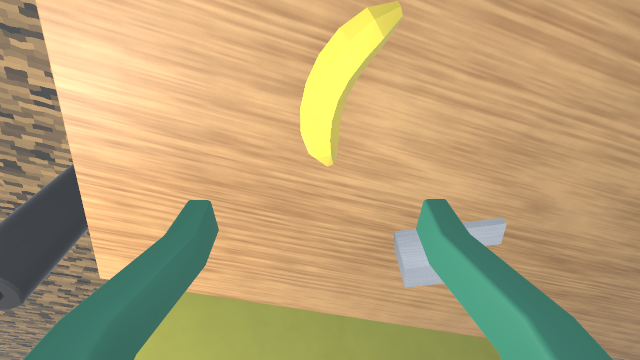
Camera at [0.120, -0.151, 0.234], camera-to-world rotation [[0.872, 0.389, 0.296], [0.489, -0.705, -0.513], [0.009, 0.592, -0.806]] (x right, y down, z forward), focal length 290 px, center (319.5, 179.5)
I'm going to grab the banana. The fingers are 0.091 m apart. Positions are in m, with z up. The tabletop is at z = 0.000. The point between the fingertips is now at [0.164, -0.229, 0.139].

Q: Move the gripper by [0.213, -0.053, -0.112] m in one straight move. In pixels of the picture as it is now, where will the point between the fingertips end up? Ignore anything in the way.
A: [467, 245]

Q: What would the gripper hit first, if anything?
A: The stepped steel block
